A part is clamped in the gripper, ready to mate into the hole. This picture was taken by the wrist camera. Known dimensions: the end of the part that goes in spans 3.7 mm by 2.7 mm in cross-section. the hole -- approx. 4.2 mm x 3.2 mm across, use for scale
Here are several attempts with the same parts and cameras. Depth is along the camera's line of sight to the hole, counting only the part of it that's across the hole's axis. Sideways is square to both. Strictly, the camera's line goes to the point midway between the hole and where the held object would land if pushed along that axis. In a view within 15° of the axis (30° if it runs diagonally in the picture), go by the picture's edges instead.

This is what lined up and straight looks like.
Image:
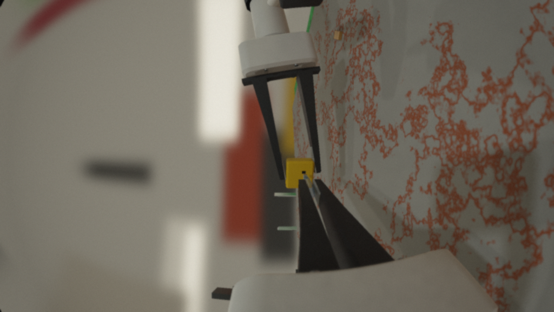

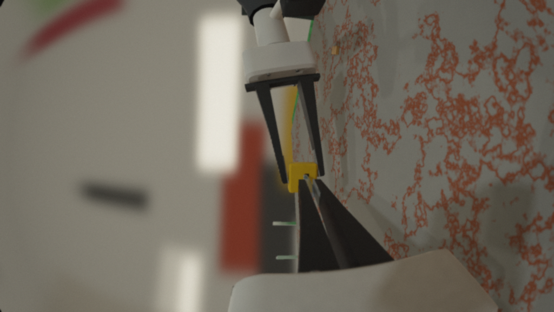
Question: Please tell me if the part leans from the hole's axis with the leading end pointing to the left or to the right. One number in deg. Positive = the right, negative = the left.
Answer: 1
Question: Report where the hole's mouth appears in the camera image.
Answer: [307, 175]
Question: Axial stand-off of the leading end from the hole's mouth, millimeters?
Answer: Unclear when looking along the axis: about 0 to 8 mm. A side view would help.

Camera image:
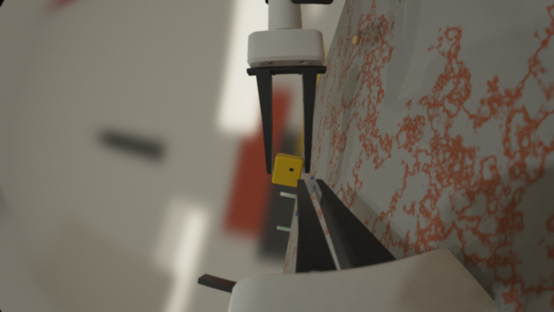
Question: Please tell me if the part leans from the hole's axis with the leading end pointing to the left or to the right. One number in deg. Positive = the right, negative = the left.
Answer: 7
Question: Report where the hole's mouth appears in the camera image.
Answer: [291, 169]
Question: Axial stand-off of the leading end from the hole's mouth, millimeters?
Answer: Unclear from this far: about 0 to 10 mm. A closer look would help.

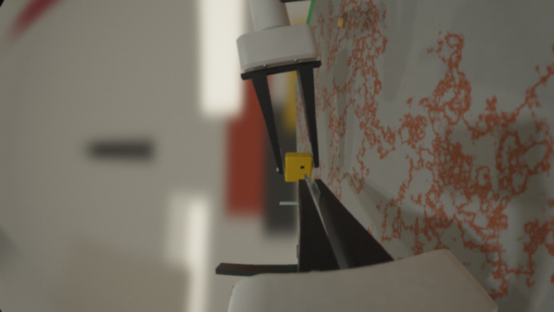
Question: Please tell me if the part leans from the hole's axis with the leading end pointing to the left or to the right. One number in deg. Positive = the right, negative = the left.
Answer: -3
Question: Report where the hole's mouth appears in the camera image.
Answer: [302, 167]
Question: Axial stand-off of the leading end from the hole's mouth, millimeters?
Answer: Unclear from this far: about 1 to 25 mm. A closer look would help.

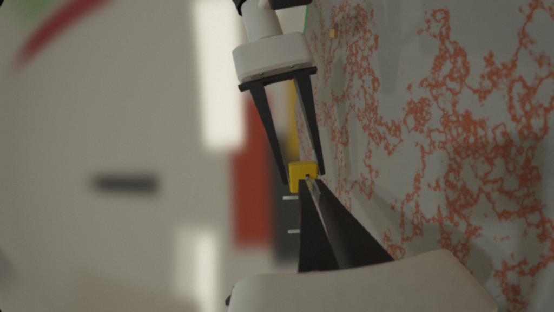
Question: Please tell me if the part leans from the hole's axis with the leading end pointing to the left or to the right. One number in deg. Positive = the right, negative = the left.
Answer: 1
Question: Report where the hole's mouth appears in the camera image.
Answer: [307, 175]
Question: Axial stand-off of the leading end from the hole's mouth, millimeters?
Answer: Unclear from this far: about 0 to 8 mm. A closer look would help.

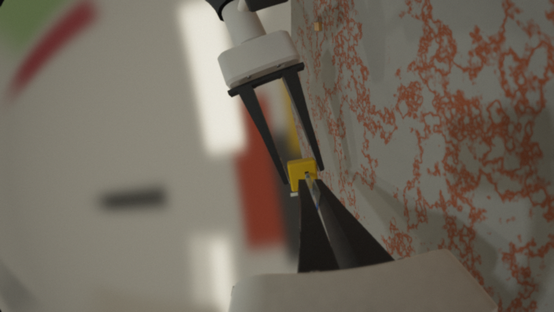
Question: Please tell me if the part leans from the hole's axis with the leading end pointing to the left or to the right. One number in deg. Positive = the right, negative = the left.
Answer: 5
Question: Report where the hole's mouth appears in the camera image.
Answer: [306, 173]
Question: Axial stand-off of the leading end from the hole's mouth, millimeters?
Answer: Unclear from this far: about 0 to 9 mm. A closer look would help.

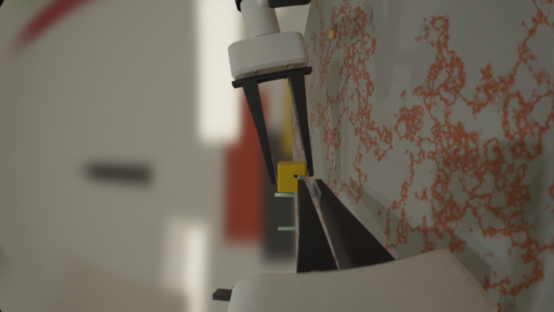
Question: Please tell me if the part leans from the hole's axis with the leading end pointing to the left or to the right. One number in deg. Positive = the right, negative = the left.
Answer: -9
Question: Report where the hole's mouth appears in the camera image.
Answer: [295, 176]
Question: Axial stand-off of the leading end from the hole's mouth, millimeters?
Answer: Unclear from this far: about 0 to 9 mm. A closer look would help.

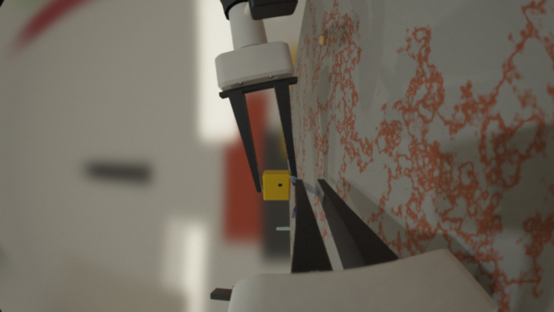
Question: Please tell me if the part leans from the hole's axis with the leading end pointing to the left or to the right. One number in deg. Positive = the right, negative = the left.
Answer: -25
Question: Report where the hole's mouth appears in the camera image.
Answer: [280, 185]
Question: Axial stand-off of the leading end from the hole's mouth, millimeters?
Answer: Unclear from this far: about 0 to 16 mm. A closer look would help.
